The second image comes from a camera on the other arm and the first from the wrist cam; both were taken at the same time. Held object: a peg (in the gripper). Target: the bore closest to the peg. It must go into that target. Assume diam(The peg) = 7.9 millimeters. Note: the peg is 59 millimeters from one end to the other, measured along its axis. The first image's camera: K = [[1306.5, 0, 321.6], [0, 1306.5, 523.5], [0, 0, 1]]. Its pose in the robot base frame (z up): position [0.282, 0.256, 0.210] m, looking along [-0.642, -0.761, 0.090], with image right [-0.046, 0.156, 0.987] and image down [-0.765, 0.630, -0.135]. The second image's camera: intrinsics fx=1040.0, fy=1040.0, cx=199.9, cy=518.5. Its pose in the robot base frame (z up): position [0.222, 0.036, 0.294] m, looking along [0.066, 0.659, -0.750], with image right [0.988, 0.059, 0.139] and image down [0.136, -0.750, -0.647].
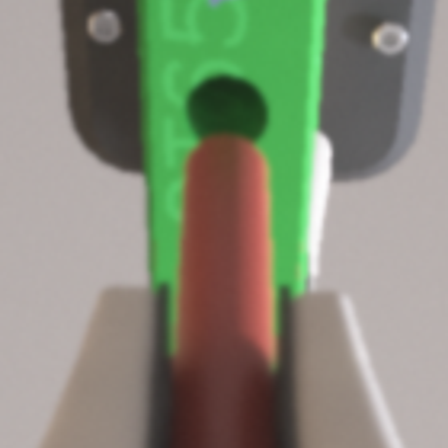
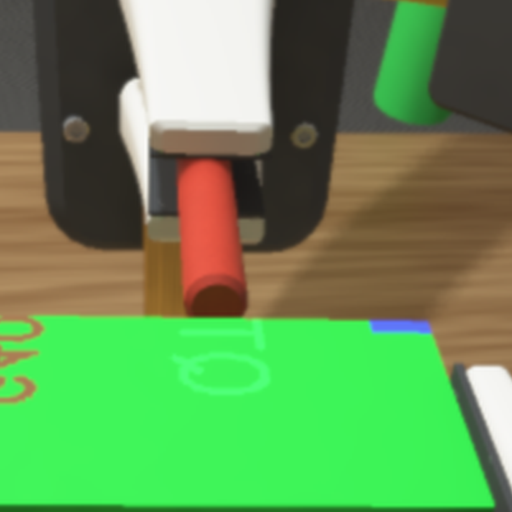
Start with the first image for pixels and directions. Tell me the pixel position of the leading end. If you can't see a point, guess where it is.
[225, 168]

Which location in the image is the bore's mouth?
[226, 114]

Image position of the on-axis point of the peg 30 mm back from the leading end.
[223, 361]

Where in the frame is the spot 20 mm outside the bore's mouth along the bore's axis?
[225, 214]

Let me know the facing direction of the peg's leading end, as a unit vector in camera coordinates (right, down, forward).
[-0.05, -0.70, 0.71]

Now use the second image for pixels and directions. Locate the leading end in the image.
[216, 306]

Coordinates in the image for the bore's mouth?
[192, 391]

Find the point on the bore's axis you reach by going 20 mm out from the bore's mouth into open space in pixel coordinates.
[187, 294]

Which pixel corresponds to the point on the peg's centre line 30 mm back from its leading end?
[206, 193]

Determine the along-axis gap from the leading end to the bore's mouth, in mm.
17.4 mm

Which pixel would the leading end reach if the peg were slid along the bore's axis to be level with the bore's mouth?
[224, 391]

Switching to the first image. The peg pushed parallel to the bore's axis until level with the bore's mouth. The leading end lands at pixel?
[226, 84]

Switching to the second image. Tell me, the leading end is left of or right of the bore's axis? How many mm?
Right, 3.4 mm

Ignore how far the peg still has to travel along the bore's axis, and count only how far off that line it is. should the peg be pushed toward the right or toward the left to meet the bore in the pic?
toward the left

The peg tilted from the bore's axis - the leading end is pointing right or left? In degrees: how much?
0 degrees

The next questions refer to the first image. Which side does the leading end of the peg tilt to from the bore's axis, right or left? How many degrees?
0 degrees

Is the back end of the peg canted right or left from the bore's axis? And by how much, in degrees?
0 degrees
